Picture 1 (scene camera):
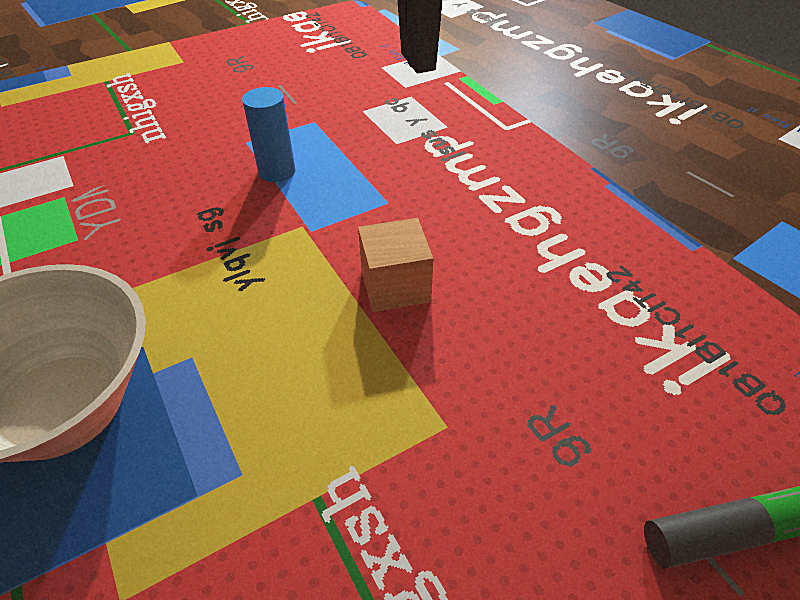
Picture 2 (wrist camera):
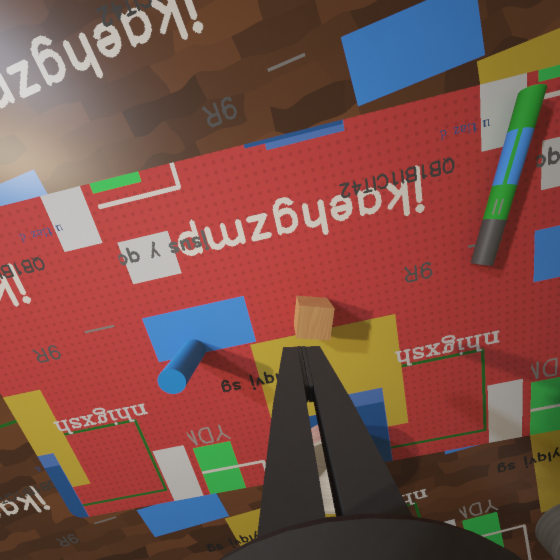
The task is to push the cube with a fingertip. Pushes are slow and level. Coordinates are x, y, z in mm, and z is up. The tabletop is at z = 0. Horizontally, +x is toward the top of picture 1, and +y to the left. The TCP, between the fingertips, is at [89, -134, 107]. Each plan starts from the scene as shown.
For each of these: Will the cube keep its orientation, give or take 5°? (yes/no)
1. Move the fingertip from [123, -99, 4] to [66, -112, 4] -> no
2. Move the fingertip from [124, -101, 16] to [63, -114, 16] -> no
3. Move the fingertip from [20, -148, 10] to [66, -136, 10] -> no
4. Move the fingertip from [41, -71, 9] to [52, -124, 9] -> no
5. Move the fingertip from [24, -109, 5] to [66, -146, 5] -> no
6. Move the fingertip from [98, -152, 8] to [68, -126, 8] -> no
